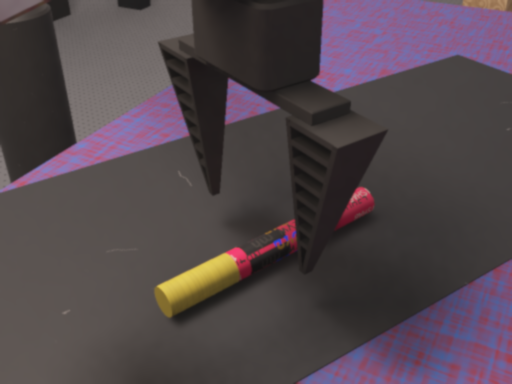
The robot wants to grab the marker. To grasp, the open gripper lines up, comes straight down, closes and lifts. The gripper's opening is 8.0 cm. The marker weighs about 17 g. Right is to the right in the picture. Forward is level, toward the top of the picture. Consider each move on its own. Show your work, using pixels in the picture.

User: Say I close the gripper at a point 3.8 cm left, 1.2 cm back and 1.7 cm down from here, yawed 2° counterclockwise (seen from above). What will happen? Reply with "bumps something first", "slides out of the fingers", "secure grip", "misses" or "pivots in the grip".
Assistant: Open fingertips: (149, 231) and (227, 311)
Their height above the table: 0.2 cm
Way in: clear.
The fingers overlap it by 1.4 cm from their tips.
Width at the pads: 1.6 cm
Once gripped, the pads press on it about 5° from head-on.
Weight: about 17 g
Center of mass: (274, 245), 4.5 cm horizontally from the middle of where it's gripped
The pads can hold that.
Answer: secure grip

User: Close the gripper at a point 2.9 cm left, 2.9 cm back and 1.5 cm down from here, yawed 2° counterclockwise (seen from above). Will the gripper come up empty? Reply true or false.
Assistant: Open fingertips: (161, 247) and (245, 334)
Their height above the table: 0.4 cm
Way in: clear.
The fingers overlap it by 1.2 cm from their tips.
Width at the pads: 1.6 cm
Once gripped, the pads press on it head-on.
Weight: about 17 g
Center of mass: (274, 245), 4.8 cm horizontally from the middle of where it's gripped
The pads can hold that.
Answer: false

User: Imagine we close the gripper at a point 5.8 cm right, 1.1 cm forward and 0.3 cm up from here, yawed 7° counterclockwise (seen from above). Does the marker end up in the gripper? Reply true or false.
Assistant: Open fingertips: (309, 183) and (425, 245)
Their height above the table: 2.2 cm
Way in: clear.
Between the pads: nothing. They close 0.6 cm short of it.
Answer: false
